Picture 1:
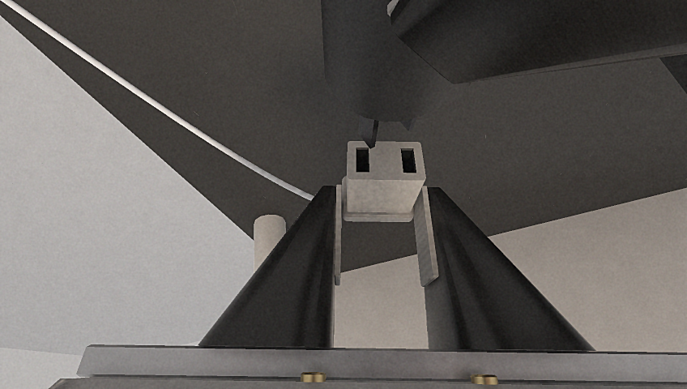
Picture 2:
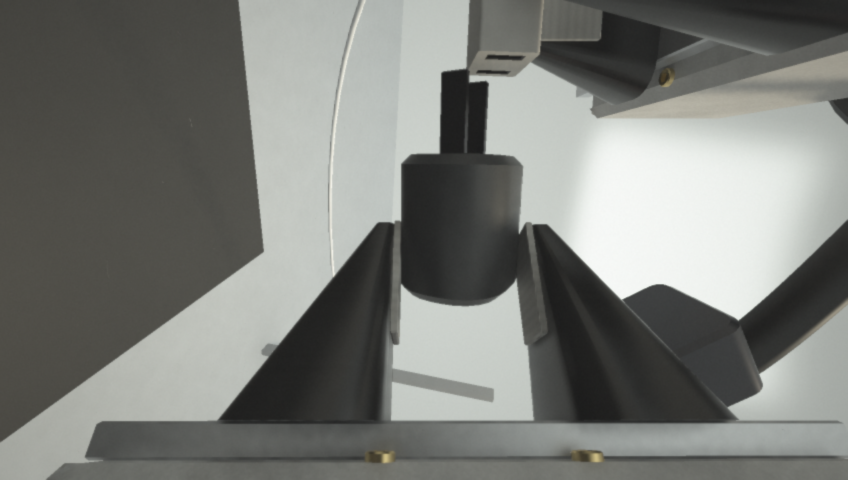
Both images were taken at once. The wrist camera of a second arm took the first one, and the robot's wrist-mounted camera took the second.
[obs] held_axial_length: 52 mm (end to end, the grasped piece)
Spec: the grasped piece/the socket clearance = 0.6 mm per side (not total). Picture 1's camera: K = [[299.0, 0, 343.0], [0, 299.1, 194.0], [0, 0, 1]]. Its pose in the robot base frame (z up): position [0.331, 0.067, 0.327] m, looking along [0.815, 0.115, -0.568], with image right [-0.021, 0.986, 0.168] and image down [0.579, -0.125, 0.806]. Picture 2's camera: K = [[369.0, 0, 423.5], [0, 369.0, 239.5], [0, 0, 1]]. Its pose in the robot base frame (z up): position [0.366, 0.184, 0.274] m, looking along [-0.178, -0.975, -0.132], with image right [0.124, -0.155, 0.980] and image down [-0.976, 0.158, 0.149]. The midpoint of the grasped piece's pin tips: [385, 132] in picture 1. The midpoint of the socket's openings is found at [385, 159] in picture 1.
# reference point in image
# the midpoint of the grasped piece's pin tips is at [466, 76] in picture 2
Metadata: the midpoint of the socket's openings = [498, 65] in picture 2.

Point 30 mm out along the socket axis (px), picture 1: [406, 65]
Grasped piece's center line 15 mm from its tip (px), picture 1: [393, 90]
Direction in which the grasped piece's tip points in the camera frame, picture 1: [-0.01, 0.49, 0.87]
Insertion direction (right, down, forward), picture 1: [-0.01, 0.50, 0.87]
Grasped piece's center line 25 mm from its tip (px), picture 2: [462, 182]
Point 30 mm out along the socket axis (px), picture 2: [490, 192]
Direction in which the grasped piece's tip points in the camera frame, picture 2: [0.02, -0.98, -0.19]
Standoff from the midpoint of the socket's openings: 3 mm
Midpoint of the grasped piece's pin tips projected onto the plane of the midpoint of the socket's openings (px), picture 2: [466, 64]
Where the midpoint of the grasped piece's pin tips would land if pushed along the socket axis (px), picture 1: [384, 138]
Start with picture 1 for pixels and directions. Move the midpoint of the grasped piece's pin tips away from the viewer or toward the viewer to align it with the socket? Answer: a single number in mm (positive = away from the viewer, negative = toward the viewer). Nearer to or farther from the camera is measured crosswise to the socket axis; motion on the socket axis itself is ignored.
-7
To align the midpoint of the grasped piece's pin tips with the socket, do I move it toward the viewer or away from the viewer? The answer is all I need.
Toward
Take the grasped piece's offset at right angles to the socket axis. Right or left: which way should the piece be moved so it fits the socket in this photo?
right
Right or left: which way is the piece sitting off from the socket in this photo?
left
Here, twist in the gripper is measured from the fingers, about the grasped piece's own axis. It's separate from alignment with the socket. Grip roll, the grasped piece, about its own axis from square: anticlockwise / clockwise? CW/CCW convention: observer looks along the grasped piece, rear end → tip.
Anticlockwise
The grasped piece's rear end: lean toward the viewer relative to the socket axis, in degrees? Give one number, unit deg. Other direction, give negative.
1
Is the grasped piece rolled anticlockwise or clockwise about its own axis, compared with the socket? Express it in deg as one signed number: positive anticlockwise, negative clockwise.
30
